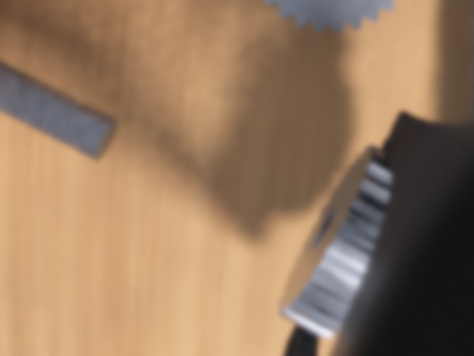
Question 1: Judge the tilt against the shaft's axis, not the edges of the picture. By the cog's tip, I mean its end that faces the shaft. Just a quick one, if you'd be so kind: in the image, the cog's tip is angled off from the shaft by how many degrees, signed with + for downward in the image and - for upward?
-3°
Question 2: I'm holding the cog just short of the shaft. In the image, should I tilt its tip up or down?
Down
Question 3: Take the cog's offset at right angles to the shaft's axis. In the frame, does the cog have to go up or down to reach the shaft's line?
It has to go down in the frame.
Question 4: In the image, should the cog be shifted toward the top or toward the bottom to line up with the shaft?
Toward the bottom
